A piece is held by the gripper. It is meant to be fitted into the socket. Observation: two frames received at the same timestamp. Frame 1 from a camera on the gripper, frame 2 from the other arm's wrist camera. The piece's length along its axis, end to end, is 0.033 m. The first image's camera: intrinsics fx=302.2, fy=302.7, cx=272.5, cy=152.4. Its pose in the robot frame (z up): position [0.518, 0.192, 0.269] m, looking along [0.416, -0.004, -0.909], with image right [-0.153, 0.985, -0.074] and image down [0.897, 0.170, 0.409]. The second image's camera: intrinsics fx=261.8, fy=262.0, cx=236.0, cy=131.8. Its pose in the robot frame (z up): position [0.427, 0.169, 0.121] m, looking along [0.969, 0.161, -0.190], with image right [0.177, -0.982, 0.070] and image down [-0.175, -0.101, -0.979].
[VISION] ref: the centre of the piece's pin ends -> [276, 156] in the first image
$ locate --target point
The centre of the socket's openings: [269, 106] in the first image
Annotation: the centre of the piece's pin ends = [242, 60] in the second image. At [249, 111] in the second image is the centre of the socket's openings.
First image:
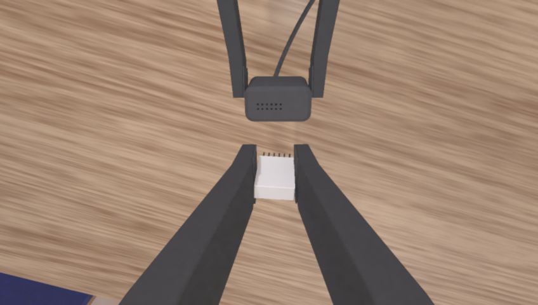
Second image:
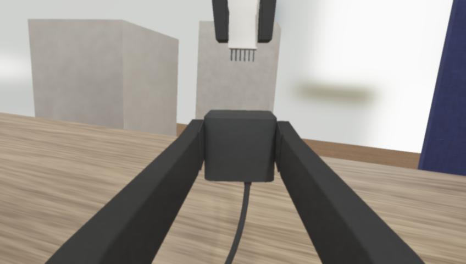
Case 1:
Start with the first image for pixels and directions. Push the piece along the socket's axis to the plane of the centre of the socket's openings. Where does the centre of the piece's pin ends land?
[277, 136]

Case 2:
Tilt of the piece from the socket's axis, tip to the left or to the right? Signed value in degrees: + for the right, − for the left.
1.0

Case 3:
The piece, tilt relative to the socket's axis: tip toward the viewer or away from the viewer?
Toward

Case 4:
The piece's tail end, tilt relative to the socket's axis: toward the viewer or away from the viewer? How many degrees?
2.9 degrees away

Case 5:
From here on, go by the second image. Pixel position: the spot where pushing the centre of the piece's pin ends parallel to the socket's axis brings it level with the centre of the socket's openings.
[241, 108]

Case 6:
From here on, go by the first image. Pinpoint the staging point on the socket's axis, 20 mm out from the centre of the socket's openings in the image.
[267, 117]

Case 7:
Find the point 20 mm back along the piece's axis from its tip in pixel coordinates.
[275, 176]

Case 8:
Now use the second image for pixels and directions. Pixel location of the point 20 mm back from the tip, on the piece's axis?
[243, 24]

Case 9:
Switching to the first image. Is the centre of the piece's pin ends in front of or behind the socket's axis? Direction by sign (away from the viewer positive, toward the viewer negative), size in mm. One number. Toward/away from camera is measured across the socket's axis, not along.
17.4

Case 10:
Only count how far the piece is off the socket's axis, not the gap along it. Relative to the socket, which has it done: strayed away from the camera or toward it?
away

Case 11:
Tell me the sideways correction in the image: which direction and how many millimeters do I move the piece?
Left, 5.6 mm

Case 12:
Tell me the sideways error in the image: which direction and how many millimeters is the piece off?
Right, 5.6 mm

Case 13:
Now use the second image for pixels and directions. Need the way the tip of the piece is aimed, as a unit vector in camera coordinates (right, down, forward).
[-0.04, 0.99, 0.15]

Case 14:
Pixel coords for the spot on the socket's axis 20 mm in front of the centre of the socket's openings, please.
[250, 73]
